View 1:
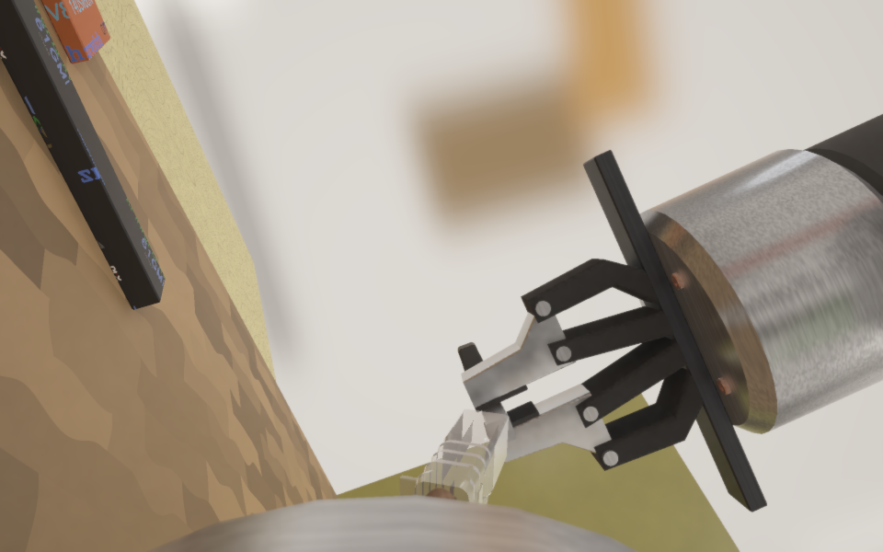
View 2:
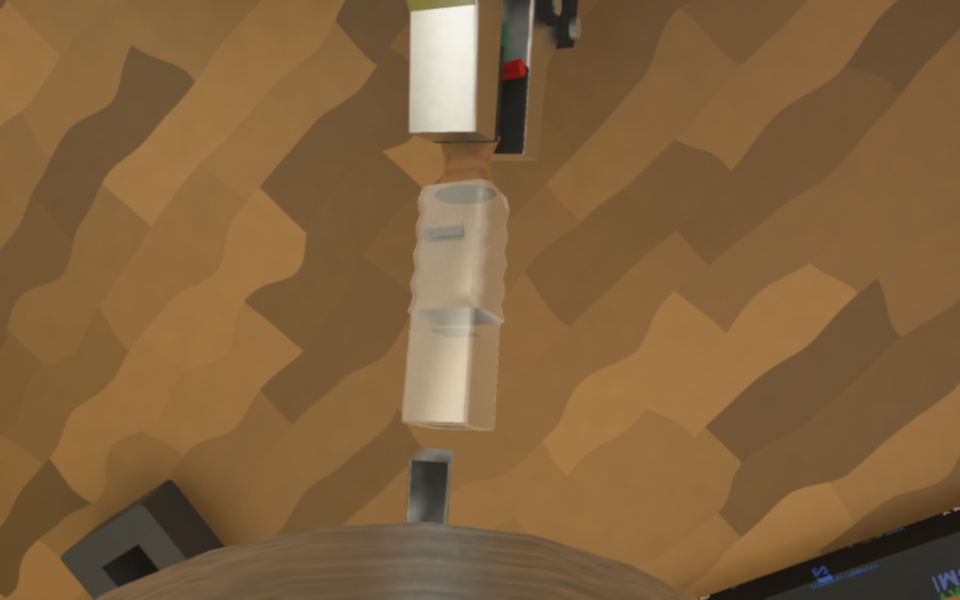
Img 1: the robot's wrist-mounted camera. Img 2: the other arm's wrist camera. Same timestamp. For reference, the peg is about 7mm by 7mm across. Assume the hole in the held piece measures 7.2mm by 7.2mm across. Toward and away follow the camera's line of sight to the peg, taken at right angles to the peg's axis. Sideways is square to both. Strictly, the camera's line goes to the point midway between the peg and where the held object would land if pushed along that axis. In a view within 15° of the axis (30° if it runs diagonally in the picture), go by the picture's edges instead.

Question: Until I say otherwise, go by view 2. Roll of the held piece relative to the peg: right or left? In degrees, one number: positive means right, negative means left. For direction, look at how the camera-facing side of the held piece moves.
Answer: -23
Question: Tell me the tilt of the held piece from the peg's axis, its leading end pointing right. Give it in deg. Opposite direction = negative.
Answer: -1
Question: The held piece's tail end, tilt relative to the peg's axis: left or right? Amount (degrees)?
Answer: right, 1 degree
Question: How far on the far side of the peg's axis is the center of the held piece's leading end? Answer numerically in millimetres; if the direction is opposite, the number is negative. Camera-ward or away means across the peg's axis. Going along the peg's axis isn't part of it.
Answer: +4
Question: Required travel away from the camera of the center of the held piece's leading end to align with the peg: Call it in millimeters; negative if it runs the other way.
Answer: -4
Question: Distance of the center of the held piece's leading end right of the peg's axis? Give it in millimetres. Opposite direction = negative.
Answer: +3
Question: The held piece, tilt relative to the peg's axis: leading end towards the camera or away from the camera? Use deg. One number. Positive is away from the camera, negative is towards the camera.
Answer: -19
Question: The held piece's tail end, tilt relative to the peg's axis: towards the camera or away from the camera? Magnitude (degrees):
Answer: away, 19 degrees
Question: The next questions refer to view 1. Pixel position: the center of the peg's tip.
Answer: [501, 431]
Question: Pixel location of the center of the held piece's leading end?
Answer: [485, 433]
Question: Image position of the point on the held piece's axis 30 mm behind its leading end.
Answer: [457, 484]
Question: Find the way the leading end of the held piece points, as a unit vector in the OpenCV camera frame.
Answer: [0.28, -0.15, 0.95]
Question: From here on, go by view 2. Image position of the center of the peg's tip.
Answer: [431, 454]
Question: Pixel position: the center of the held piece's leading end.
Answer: [448, 426]
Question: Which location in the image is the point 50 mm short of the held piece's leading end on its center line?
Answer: [467, 166]
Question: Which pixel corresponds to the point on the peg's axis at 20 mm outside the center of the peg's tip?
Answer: [438, 337]
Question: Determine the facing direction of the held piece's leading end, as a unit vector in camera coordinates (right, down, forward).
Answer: [-0.06, 0.97, -0.25]
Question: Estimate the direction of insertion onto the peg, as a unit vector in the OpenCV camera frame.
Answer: [-0.06, 1.00, 0.07]
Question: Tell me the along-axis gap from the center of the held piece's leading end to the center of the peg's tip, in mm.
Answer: 4 mm
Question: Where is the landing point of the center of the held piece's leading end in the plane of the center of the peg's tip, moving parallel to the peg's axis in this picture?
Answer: [447, 448]
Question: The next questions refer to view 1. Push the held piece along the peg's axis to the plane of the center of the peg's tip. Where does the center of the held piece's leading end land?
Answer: [483, 429]
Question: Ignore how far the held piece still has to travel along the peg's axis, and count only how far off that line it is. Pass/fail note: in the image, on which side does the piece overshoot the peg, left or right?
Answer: Left
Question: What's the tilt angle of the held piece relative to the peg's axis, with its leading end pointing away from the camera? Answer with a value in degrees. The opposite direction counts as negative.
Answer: 0
